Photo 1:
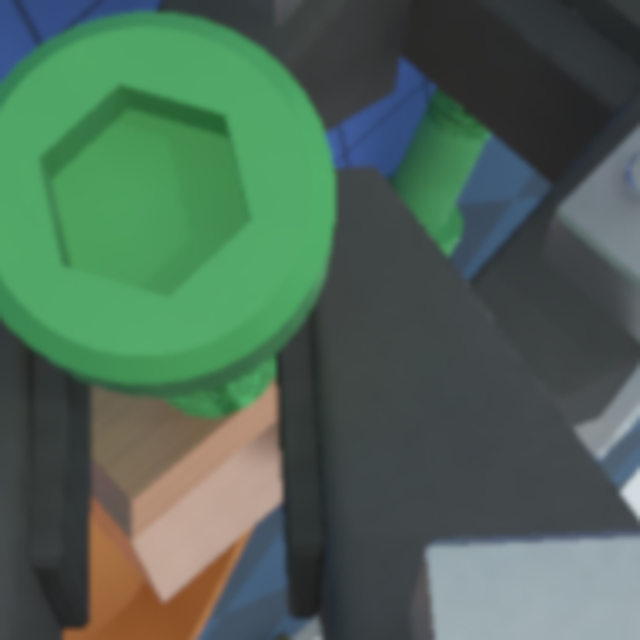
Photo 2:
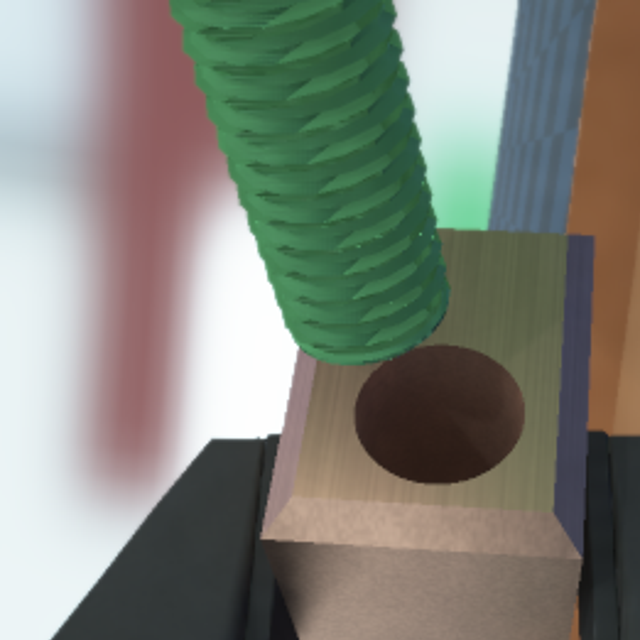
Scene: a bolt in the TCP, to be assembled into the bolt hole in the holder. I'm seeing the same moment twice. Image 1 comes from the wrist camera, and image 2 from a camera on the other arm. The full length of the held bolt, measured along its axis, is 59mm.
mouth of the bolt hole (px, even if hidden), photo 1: [215, 300]
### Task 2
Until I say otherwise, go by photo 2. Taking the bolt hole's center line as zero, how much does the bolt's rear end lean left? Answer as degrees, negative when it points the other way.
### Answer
6
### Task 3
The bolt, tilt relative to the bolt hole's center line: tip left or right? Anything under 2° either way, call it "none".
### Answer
right
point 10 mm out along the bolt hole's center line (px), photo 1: [210, 259]
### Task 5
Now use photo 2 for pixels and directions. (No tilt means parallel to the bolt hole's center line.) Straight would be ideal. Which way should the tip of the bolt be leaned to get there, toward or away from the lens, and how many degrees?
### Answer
Away from the lens, 9°
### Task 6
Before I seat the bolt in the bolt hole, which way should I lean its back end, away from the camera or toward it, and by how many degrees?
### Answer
Toward the camera, by 9 degrees.
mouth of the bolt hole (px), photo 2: [439, 412]
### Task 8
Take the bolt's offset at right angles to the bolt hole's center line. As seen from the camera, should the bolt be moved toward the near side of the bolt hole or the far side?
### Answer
near
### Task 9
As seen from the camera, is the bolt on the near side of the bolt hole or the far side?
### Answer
far
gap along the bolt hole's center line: 5.2 mm
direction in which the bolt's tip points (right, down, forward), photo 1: [0.02, 0.08, 1.00]
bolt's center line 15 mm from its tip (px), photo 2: [314, 113]
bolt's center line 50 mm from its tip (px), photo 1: [161, 230]
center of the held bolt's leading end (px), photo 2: [368, 311]
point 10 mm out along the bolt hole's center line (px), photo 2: [433, 318]
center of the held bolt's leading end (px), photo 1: [212, 353]
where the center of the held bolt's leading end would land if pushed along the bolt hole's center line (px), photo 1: [215, 371]
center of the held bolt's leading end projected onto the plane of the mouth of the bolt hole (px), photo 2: [375, 359]
